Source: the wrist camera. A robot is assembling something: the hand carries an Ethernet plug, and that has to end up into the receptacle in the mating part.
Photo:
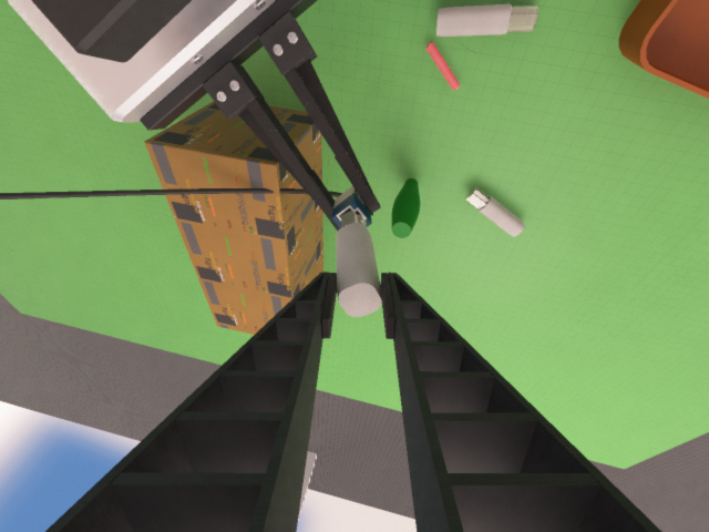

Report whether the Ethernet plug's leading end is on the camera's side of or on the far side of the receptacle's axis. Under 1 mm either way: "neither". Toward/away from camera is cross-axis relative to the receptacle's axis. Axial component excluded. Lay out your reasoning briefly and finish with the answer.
Leading end at [352, 222], receptacle at [351, 220]
Gap along the axis ≈ 8.9 mm
Pushed straight in, it lands at [353, 216]
Its miss has a component of 4.6 px towards the camera
Scale that way ≈ 1.96 px/mm
Offset = 4.6 / 1.96 = 2.3 mm
So: Camera's side

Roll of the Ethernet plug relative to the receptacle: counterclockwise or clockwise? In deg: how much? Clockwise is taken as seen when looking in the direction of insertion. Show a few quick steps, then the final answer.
Across its leading end, its midline runs from [344, 226] to [361, 218]
Matched to the receptacle, that would run from [345, 227] to [360, 216]
So it's rolled about 12° clockwise
So: Clockwise, 12°

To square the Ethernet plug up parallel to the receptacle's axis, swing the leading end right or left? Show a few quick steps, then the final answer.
Leading end at [352, 222]
50 mm back along its center line: [358, 287]
If it were straight, that would be at [351, 271]
The difference has a component of 7.7 px right
At about 2.97 px/mm, that's 7.7 / 2.97 = 2.6 mm
Its tail end leans asin(2.6 / 50) = 3° that way, so its leading end points left
So: Right

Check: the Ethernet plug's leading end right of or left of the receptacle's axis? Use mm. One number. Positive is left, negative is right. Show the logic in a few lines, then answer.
Leading end at [352, 222], receptacle at [351, 220]
Gap along the axis ≈ 8.9 mm
Pushed straight in, it lands at [353, 216]
Its miss has a component of 1.1 px right
Scale that way ≈ 2.04 px/mm
Offset = 1.1 / 2.04 = 0.5 mm
So: -0.5

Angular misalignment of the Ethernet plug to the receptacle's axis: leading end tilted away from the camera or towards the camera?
Towards

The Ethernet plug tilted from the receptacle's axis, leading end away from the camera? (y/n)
No

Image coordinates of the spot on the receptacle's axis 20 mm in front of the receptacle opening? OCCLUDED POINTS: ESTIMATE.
[351, 235]

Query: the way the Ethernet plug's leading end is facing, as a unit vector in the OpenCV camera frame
[-0.07, -0.57, 0.82]
